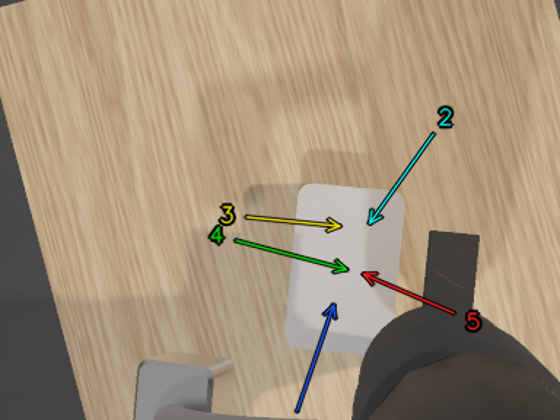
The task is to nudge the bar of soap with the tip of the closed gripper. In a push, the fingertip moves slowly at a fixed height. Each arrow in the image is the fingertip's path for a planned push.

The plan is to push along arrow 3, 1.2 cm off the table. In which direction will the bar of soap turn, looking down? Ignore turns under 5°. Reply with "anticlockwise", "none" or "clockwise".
clockwise
